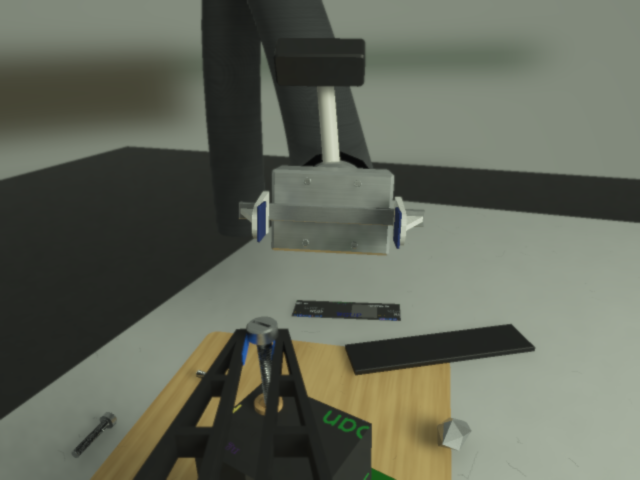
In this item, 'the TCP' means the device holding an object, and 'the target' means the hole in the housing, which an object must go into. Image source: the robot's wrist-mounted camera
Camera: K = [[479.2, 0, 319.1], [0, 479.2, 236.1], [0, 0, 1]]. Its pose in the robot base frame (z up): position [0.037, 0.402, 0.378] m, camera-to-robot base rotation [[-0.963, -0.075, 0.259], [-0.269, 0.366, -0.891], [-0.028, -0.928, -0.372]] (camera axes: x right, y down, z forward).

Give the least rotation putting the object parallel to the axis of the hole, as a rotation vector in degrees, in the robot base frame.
[1, -2, 0]

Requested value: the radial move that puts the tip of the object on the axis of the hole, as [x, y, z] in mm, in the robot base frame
[2.6, -2.1, 0.0]
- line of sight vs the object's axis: 49.8°
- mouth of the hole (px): (268, 401)
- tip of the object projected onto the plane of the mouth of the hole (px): (272, 406)
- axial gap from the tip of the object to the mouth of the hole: 1.8 mm
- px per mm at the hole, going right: 2.5

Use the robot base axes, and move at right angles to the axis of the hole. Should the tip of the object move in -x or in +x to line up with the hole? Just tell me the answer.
+x

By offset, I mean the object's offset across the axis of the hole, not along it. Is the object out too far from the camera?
No
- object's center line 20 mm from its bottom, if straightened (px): (268, 360)
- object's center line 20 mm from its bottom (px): (266, 360)
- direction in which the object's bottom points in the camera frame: [0.07, 0.93, 0.37]
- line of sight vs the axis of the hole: 49.6°

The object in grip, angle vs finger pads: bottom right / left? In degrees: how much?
4.2° right

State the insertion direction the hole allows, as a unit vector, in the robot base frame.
[0.00, 0.00, -1.00]

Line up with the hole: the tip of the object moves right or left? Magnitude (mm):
1.5 mm left

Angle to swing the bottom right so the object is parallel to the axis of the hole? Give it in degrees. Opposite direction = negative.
-2.4

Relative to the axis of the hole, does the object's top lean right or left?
left
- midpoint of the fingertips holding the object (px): (262, 333)
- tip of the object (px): (272, 402)
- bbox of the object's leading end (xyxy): [264, 397, 279, 407]
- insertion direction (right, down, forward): [0.03, 0.93, 0.37]
